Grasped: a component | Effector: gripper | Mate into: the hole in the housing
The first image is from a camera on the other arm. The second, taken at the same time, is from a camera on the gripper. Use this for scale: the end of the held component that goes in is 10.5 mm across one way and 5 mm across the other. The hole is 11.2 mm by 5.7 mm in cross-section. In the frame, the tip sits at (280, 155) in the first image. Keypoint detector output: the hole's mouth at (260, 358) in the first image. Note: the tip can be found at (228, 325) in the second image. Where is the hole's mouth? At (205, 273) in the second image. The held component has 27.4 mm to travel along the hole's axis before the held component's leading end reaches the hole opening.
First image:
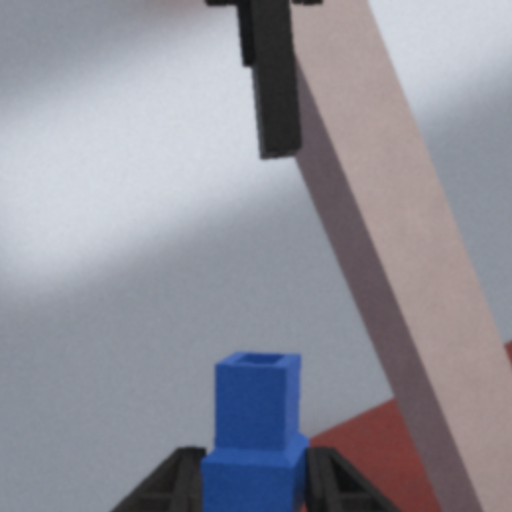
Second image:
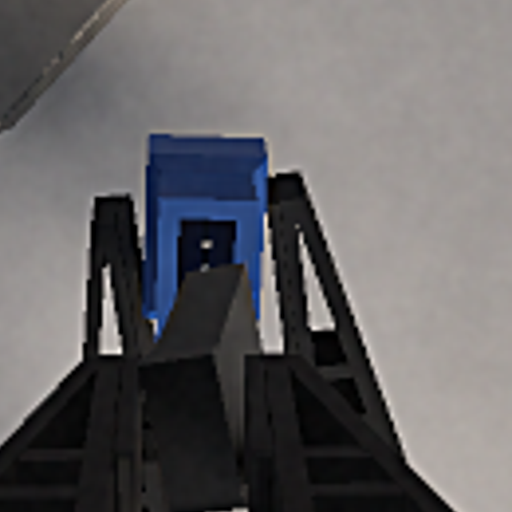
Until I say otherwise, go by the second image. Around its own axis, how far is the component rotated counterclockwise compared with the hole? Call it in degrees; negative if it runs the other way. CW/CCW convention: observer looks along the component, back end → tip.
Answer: 14
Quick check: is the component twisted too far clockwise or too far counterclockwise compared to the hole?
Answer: counterclockwise
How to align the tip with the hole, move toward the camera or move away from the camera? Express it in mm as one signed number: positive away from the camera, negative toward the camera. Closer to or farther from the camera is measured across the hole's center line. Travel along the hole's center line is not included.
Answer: 4
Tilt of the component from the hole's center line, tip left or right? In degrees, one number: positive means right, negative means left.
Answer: 7
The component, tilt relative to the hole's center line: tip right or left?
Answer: Right
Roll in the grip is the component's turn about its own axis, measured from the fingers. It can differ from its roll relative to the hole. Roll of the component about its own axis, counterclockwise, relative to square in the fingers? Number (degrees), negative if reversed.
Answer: 11
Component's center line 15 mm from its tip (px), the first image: (269, 35)
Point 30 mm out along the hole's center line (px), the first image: (264, 131)
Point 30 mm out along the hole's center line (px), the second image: (208, 376)
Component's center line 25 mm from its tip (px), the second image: (193, 434)
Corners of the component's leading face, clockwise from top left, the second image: (187, 270), (245, 261), (269, 378), (212, 386)
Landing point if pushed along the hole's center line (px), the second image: (222, 238)
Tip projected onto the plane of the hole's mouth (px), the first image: (275, 356)
